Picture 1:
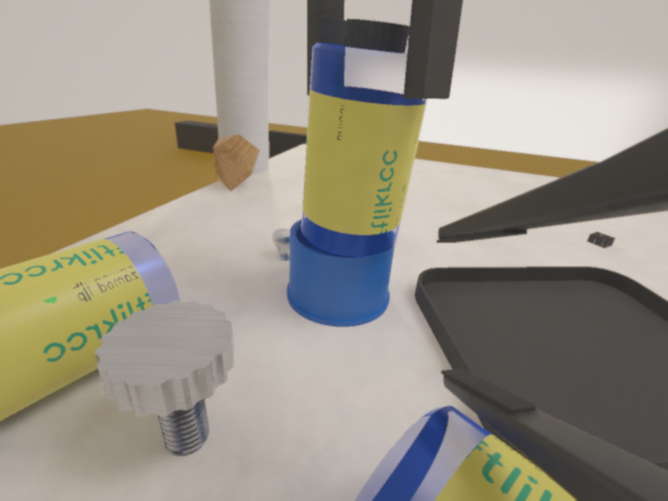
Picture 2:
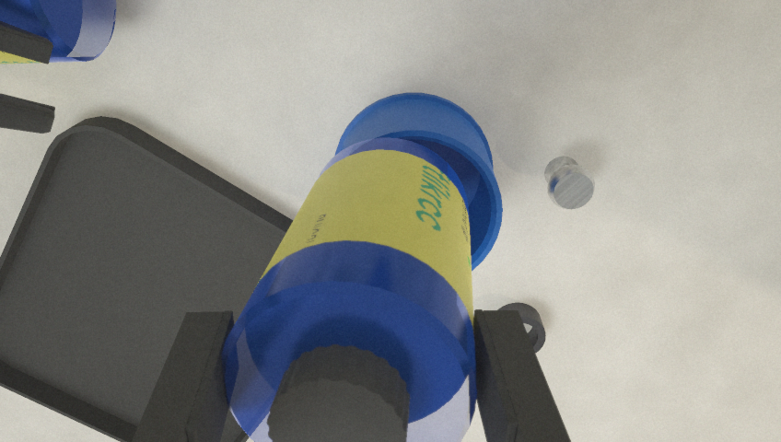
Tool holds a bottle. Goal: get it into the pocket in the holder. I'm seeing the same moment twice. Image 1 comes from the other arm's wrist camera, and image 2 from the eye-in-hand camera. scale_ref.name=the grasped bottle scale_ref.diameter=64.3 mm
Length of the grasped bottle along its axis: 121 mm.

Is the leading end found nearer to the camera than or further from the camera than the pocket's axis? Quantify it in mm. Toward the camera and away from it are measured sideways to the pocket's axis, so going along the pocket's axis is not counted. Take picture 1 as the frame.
nearer, 10 mm

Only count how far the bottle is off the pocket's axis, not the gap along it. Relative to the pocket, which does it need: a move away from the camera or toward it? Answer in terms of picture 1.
away

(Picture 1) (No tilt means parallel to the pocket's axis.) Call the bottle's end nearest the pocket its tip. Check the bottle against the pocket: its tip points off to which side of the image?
Left

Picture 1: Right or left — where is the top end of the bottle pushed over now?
It is pushed over to the right.

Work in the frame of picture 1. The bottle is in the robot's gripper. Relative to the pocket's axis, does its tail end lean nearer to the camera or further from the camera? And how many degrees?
nearer, 3°

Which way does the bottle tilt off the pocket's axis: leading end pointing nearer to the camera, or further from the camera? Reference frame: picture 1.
further

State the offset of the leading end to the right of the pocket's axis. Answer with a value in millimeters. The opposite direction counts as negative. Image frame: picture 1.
4

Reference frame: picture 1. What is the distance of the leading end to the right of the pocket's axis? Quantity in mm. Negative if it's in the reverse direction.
4

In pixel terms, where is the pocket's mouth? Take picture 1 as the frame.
(342, 232)

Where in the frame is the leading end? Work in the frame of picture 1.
(348, 233)

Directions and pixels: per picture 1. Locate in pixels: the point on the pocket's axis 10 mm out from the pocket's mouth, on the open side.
(343, 219)

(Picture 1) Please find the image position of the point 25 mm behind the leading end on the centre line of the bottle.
(353, 198)

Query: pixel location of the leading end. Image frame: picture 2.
(389, 211)

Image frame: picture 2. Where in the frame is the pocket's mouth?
(413, 215)

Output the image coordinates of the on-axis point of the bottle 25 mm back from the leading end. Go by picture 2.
(382, 239)

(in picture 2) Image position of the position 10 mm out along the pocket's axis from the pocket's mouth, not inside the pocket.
(413, 226)

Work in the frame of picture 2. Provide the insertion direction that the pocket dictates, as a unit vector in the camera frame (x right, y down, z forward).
[0.03, -0.44, 0.90]

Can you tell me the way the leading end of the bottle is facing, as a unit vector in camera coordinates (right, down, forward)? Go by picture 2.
[0.10, -0.44, 0.89]

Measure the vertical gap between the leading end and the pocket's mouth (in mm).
4 mm

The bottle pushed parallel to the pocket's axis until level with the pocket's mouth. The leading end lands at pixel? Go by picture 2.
(389, 207)

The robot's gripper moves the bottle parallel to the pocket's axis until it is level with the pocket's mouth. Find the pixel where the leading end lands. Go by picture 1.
(348, 238)
